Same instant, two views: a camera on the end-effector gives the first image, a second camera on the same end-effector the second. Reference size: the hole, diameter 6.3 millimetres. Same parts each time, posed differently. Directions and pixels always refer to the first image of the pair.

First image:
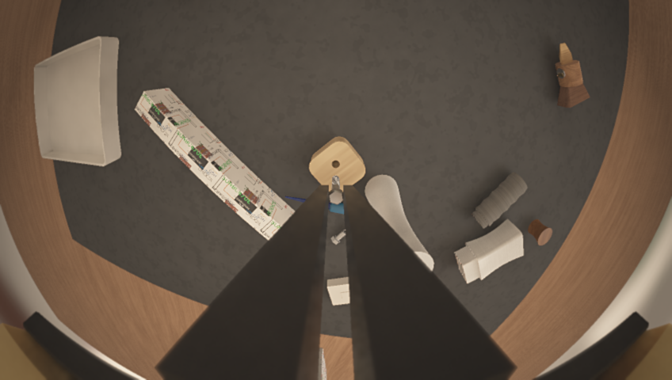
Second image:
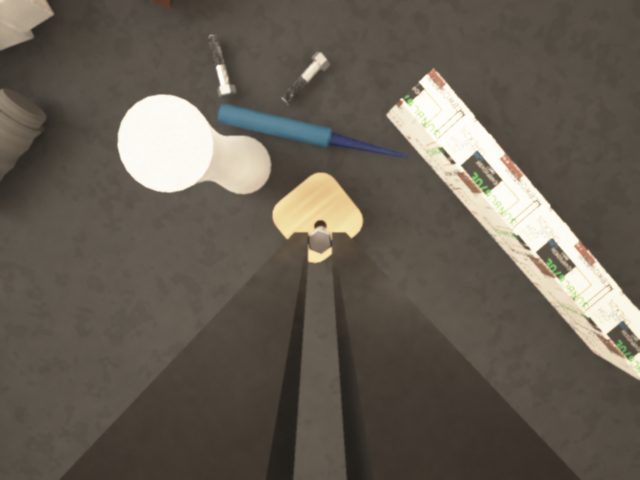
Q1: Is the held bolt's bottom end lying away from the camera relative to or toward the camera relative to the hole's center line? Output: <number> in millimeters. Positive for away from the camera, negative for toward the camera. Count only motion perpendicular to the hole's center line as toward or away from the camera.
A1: +1

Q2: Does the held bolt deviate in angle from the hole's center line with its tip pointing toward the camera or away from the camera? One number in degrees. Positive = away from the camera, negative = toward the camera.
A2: 0.0

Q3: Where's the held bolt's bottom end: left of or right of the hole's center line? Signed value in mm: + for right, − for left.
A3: 0

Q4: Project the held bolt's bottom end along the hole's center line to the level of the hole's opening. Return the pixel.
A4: (335, 164)

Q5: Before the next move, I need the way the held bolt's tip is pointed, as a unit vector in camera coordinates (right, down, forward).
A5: [-0.01, -0.41, 0.91]

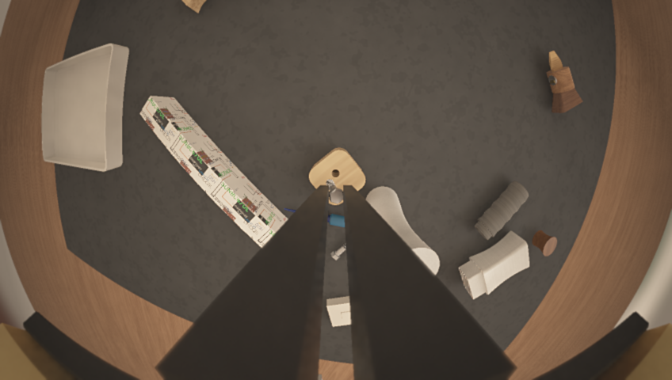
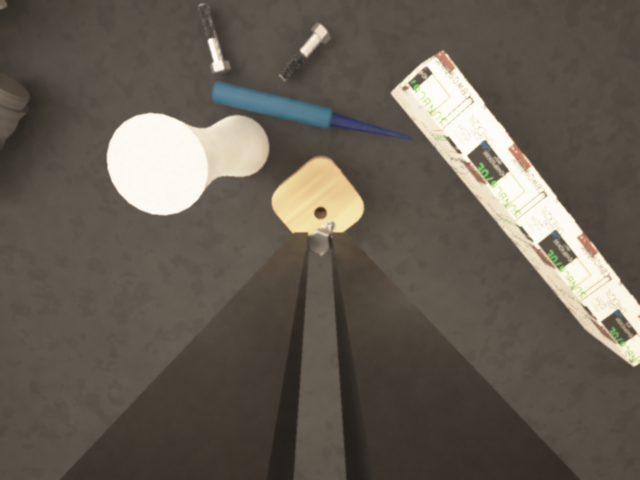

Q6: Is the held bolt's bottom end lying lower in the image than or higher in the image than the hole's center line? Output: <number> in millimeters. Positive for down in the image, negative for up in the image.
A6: 0

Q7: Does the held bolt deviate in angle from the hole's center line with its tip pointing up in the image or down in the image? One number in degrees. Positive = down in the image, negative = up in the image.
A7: -2.0

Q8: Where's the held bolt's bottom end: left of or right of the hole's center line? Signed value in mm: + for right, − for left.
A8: -4

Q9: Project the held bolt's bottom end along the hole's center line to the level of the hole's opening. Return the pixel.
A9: (330, 173)

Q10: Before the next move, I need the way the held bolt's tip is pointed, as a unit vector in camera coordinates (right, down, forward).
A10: [-0.16, -0.30, 0.94]

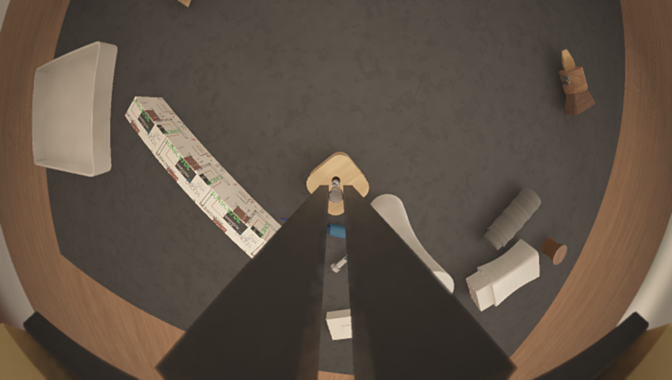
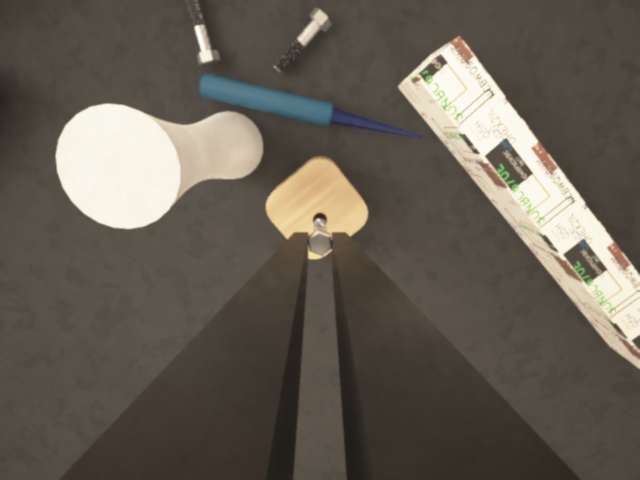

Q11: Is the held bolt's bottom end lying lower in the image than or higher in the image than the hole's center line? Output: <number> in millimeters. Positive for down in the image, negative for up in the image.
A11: 0

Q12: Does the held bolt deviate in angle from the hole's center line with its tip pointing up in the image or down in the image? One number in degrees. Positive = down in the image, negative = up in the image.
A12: 0.0

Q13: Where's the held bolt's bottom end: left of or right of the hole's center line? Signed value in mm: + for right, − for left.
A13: 0

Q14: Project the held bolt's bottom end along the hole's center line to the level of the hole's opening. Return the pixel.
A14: (335, 180)

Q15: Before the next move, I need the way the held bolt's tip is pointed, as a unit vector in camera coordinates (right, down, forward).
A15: [0.00, -0.27, 0.96]

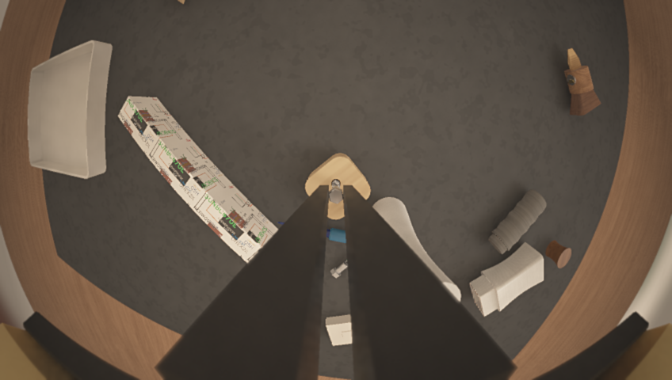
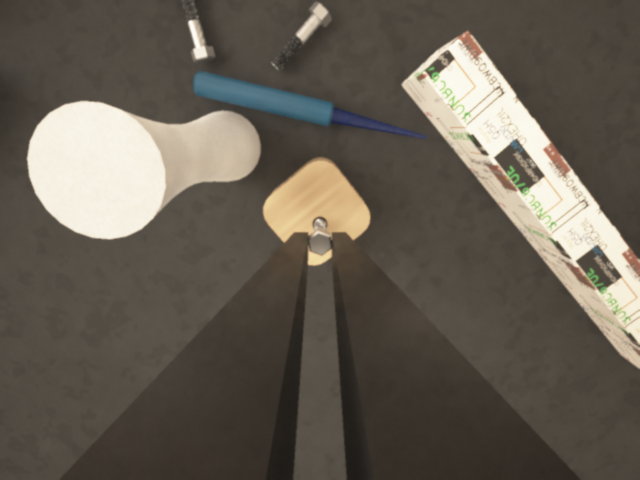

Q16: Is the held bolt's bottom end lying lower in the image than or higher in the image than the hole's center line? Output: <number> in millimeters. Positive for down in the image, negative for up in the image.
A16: 0

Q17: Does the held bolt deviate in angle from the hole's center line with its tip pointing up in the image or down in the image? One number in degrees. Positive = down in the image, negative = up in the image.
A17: 0.0

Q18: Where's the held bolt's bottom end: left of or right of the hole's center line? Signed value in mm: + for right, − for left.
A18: 0

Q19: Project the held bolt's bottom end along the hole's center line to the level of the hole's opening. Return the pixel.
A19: (335, 183)

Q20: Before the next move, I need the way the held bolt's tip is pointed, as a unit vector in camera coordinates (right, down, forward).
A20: [0.00, -0.27, 0.96]

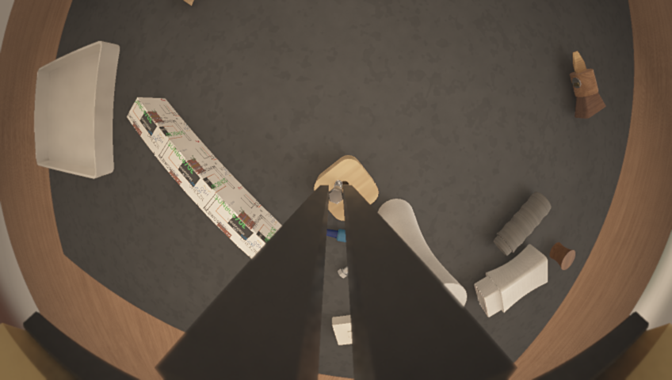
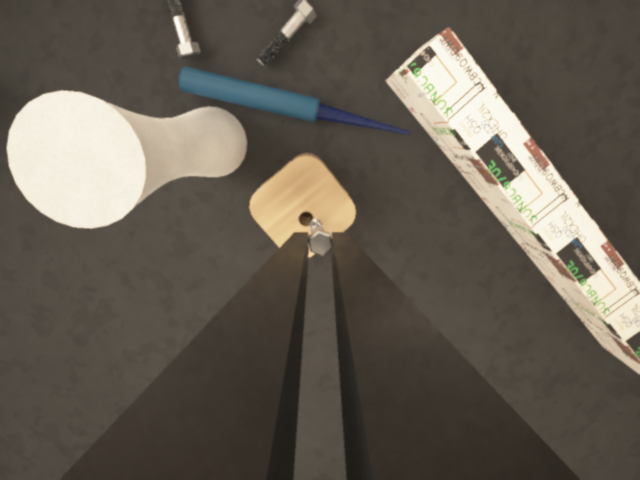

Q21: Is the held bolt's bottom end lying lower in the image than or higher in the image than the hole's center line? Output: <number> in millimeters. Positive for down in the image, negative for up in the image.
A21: -2

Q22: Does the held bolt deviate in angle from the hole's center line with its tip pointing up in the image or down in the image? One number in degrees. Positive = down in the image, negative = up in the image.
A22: -0.2

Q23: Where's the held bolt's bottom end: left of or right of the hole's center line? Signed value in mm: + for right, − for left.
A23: -4

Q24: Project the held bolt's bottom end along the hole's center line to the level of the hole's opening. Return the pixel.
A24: (338, 182)

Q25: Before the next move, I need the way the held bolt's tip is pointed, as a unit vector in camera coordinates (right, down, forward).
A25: [0.07, -0.28, 0.96]
